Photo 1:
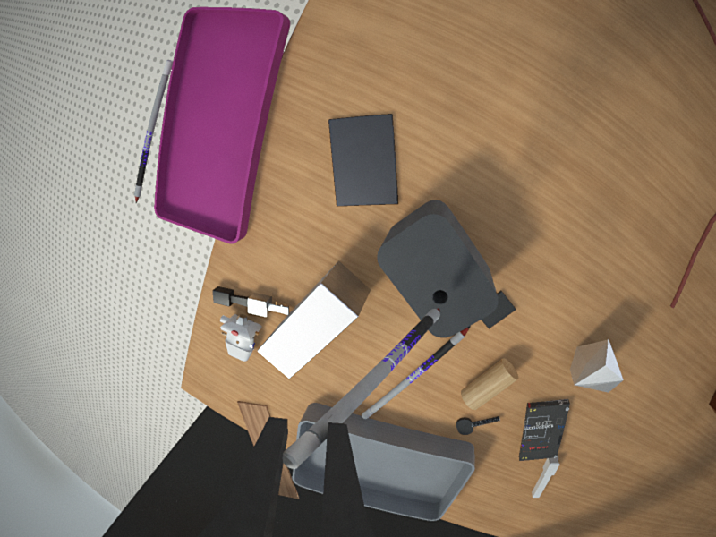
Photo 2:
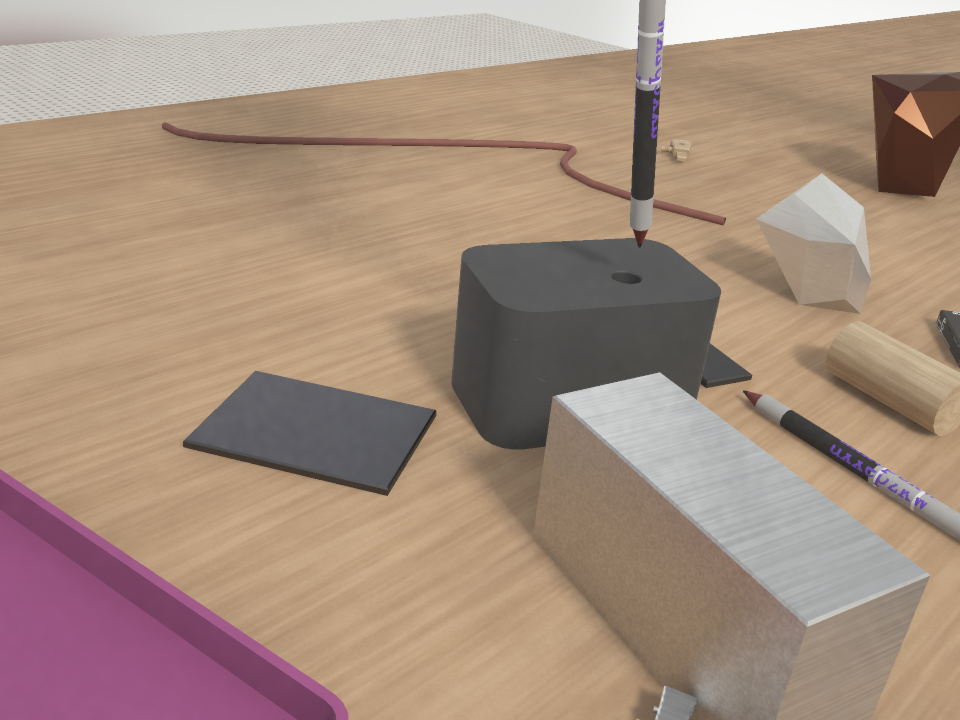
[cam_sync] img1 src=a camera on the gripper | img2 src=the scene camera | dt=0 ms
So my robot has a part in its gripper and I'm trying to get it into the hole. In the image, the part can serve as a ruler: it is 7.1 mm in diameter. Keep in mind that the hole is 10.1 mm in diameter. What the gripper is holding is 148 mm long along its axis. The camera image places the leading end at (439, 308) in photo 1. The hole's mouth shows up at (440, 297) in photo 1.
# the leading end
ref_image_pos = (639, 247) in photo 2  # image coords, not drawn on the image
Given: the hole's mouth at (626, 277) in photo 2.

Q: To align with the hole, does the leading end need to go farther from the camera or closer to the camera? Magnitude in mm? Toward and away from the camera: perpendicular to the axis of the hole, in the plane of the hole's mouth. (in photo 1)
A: Closer, 2.6 mm
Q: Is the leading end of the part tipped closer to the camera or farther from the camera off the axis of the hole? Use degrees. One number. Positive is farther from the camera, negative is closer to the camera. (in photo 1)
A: 4.3
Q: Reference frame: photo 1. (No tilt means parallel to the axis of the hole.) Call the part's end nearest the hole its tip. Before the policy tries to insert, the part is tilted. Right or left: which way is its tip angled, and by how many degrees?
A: Right, 17.7 degrees
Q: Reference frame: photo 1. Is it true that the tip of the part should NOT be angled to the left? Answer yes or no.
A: no
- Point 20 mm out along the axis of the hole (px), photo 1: (439, 311)
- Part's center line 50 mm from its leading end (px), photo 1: (408, 342)
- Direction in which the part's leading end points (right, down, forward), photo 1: [0.51, -0.26, 0.82]
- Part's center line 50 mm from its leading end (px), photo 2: (646, 111)
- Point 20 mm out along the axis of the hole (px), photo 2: (635, 220)
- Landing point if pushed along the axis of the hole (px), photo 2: (633, 278)
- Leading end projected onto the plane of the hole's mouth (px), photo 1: (439, 300)
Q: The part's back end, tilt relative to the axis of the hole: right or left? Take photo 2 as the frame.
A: Left
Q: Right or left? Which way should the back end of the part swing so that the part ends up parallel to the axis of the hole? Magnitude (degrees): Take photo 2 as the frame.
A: Right, 5.6°
